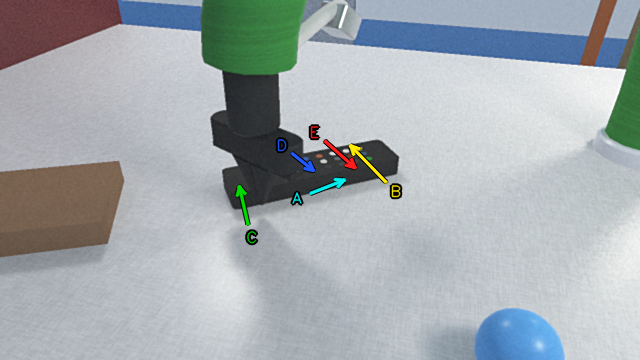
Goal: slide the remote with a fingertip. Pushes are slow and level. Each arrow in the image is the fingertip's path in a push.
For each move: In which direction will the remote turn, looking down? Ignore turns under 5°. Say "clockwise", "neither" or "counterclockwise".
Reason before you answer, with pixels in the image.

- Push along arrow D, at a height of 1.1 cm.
Center of mass: (313, 171)
Path: (292, 153) to (313, 170)
The line of the push goes through the center of mass.
That leaves almost no lever to turn it.
Answer: neither
